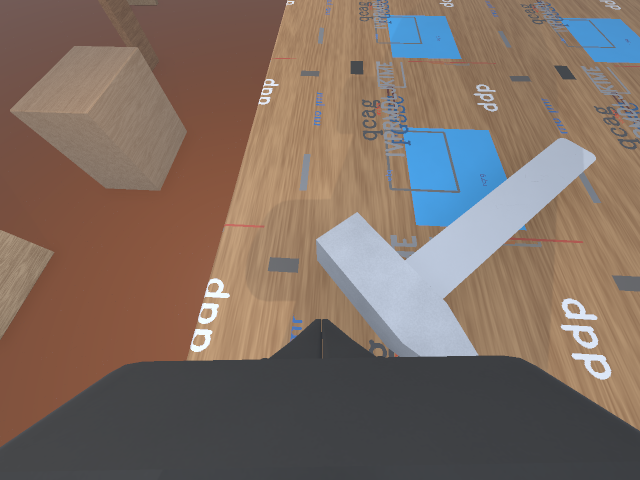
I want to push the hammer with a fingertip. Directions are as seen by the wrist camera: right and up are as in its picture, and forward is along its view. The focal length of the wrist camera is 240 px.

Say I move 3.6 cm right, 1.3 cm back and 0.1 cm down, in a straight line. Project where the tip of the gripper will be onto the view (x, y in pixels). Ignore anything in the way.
(390, 332)

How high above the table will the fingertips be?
2.0 cm

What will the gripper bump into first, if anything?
The hammer
